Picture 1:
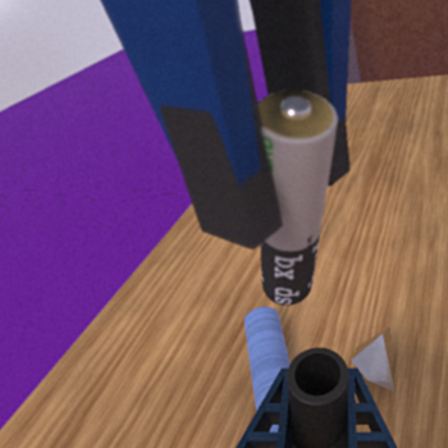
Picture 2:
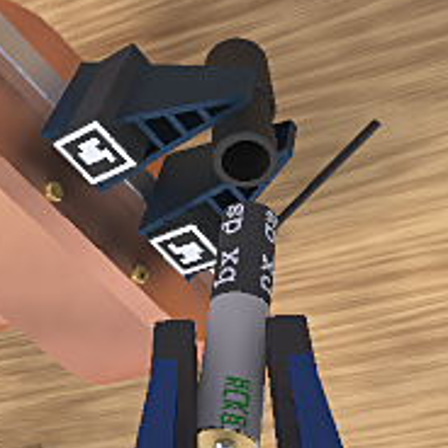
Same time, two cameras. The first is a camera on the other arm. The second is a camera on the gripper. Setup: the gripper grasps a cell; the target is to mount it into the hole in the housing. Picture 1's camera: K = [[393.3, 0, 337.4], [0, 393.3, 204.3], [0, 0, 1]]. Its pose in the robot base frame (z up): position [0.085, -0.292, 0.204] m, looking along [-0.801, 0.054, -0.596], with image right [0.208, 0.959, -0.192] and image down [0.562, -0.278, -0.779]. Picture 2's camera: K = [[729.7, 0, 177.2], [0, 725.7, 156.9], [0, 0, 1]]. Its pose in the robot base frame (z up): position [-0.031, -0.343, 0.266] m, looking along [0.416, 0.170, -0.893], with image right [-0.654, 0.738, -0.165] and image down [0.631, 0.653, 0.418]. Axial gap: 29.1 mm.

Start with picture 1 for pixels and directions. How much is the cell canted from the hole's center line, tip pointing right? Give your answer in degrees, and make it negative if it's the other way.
-5

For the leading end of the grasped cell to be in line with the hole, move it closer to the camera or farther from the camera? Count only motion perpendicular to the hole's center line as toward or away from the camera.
closer

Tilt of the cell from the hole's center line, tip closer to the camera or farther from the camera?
farther

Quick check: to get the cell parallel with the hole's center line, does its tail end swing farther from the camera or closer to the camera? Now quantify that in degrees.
farther, 16°
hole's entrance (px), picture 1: [317, 373]
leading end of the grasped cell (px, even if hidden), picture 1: [287, 283]
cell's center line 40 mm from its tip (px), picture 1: [294, 137]
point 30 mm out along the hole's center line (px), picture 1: [313, 289]
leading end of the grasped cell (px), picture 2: [249, 217]
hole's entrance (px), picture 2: [245, 161]
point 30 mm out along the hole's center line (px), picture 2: [254, 244]
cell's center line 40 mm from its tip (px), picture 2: [228, 417]
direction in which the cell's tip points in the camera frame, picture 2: [0.15, -0.73, 0.67]
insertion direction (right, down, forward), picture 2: [0.02, -0.54, 0.84]
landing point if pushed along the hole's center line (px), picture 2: [241, 138]
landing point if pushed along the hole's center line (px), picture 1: [296, 363]

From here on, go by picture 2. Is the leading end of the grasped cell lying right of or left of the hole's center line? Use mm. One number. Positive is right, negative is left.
-0.4

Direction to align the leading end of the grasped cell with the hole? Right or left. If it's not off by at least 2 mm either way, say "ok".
ok

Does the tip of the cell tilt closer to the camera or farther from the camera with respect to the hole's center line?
closer

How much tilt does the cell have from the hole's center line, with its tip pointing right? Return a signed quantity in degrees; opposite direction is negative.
9

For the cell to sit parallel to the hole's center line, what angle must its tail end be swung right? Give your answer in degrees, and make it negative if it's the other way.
9
